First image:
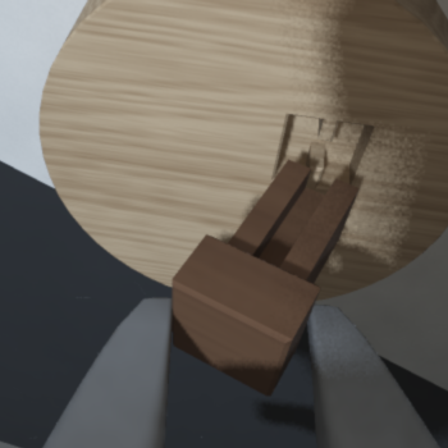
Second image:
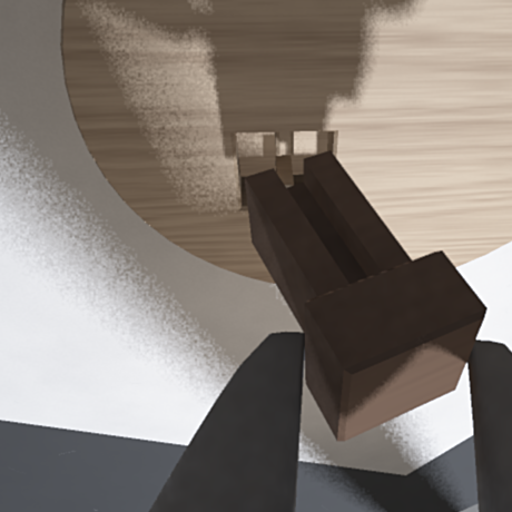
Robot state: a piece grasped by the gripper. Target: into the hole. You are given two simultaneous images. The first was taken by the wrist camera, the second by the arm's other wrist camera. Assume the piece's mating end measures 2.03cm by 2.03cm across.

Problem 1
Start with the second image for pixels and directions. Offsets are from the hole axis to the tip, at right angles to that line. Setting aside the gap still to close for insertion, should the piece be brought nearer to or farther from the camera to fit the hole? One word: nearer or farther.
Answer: farther
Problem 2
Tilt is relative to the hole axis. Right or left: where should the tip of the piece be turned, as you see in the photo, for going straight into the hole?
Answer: right
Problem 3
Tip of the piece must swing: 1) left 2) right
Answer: 2
